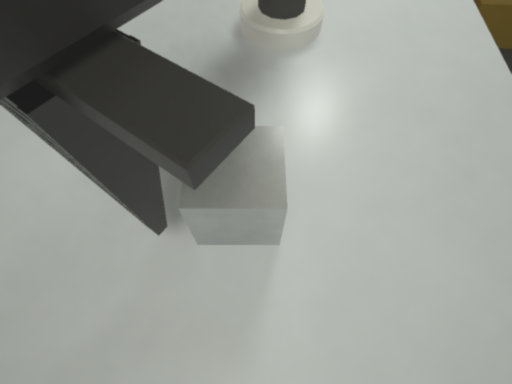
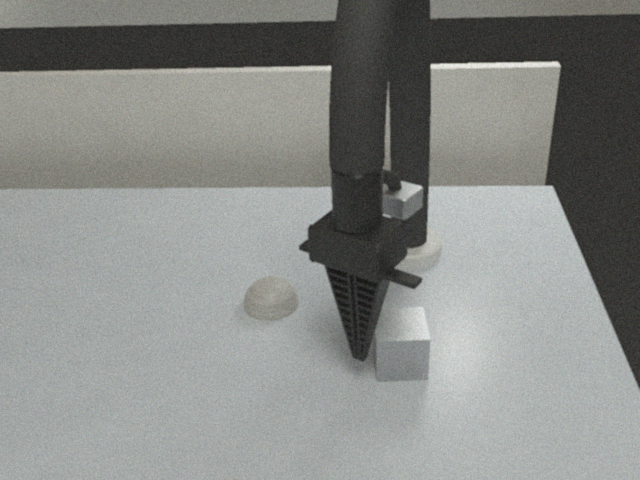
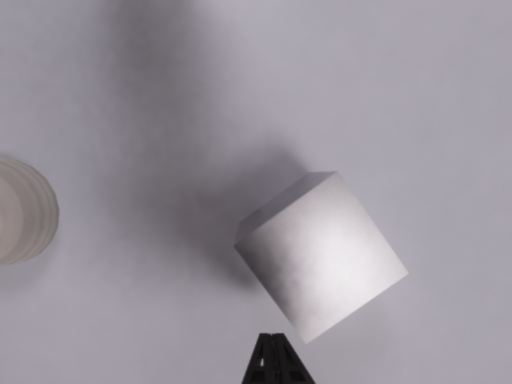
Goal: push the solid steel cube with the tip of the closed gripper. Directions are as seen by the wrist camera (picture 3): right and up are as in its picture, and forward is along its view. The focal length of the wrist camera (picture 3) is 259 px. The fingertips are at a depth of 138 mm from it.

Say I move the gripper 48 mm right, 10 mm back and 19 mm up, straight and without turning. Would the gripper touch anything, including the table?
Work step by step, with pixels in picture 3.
Path of the gripper's tip: [271, 339] to [369, 311]
Height above the table: 36 mm to 44 mm
After 18 mm, a finger hits the solid steel cube at [306, 343].
Answer: Yes.

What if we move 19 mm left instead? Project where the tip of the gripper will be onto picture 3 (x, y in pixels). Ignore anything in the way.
[235, 339]

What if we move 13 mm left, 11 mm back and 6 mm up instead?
[245, 339]
